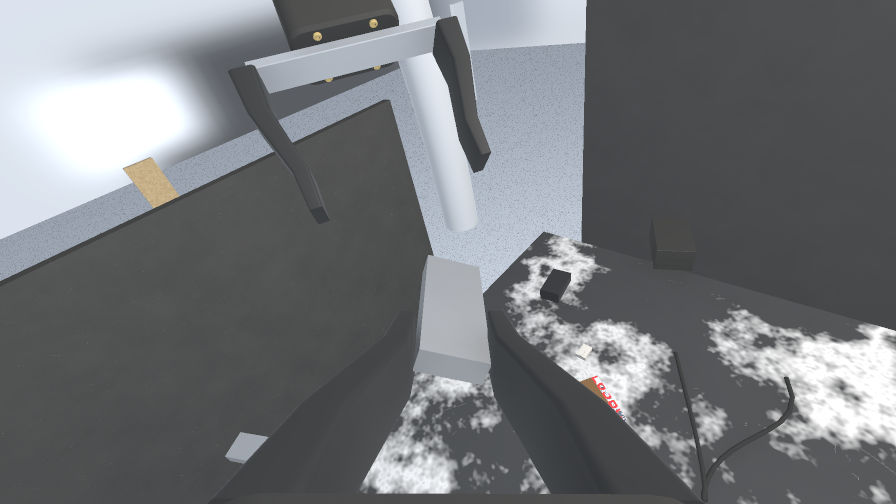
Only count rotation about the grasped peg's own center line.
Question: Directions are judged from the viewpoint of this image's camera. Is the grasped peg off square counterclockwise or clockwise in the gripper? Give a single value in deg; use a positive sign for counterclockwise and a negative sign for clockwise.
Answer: -17
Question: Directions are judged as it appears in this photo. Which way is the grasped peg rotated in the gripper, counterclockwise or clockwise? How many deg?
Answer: Clockwise, 17 deg
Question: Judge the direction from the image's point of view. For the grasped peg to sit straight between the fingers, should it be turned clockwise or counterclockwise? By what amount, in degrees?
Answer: Counterclockwise, 17 deg
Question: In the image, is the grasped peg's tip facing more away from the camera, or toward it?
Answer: Away
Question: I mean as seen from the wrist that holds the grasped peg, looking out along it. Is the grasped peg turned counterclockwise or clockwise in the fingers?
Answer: Clockwise
